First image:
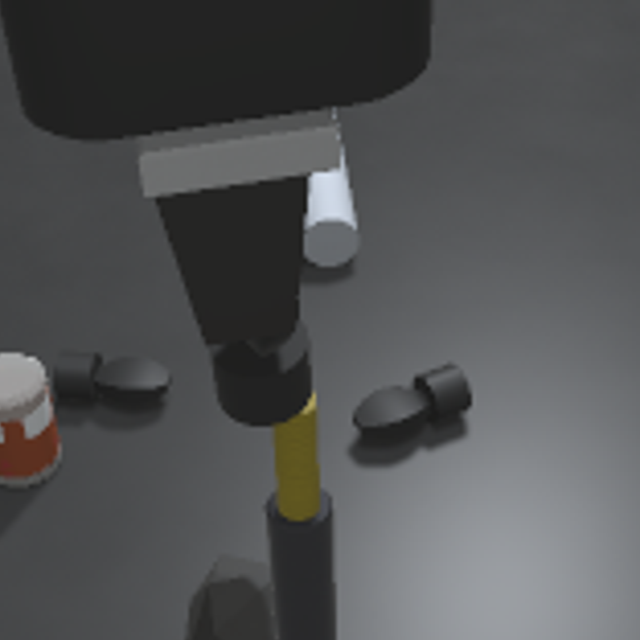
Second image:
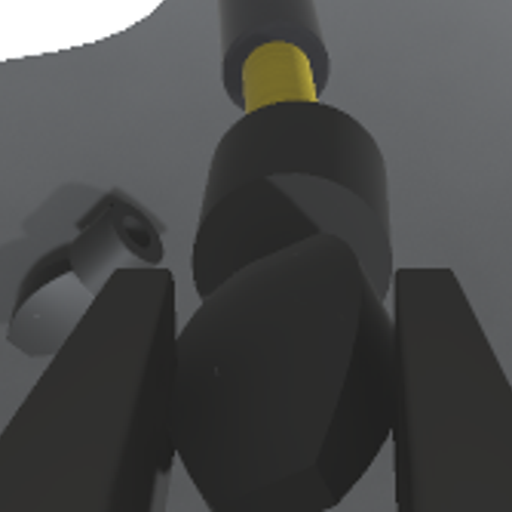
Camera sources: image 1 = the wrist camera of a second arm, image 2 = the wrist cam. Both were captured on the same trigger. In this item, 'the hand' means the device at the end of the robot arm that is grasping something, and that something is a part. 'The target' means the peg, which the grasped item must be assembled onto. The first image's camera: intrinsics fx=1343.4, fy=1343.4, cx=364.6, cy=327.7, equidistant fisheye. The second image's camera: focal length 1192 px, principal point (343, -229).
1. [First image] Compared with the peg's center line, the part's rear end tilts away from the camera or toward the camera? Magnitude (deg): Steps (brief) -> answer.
If it were straight, the part would be seen about 49° from end-on
It's seen about 41° from end-on
Its rear end leans 49 - 41 = 8° toward the camera, so its leading end points away from the camera
=> Toward, 8°
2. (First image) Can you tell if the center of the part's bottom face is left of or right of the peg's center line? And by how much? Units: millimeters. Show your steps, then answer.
Leading end at (264, 390), peg at (293, 401)
Gap along the axis ≈ 3.4 mm
Pushed straight on, it lands at (265, 405)
Its miss has a component of 28.4 px left
Scale that way ≈ 5.66 px/mm
Offset = 28.4 / 5.66 = 5.0 mm
=> Left, 5.0 mm
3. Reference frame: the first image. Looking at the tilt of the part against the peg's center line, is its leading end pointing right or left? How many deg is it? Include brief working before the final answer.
Leading end at (264, 390)
10 mm back along its center line: (259, 352)
If it were straight, that would be at (261, 346)
The difference has a component of 1.9 px left
At about 5.89 px/mm, that's 1.9 / 5.89 = 0.3 mm
Its rear end leans asin(0.3 / 10) = 2° that way, so its leading end points right
=> Right, 2°
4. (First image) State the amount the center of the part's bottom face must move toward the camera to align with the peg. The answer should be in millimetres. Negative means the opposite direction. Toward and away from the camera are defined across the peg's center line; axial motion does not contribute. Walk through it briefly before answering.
The first image: leading end at (264, 390), peg at (293, 401)
The second image: leading end at (297, 181), peg at (296, 206)
Let g be the gap along the axis, d the offset away from the first image's camera, and s the offset to the right in the first image
s ≈ -5.0 mm
In the first image it looks 2.0 mm out along the axis: 0.75 g + 0.67 d + 0.01 s = 2.0
In the second image it looks 0.5 mm across the axis (right is positive): 0.98 d - 0.22 s = 0.5
Solving: g = 3.3 mm, d = -0.6 mm
=> -0.6
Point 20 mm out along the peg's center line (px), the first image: (289, 311)
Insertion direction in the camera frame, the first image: [0.00, 0.78, 0.63]
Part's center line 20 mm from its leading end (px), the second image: (288, 320)
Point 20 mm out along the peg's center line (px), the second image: (319, 353)
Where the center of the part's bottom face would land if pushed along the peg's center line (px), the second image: (294, 160)
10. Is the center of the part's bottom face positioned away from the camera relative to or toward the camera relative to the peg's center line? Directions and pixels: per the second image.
Toward
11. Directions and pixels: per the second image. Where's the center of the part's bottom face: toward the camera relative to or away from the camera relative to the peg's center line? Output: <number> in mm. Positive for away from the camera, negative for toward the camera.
-5.0
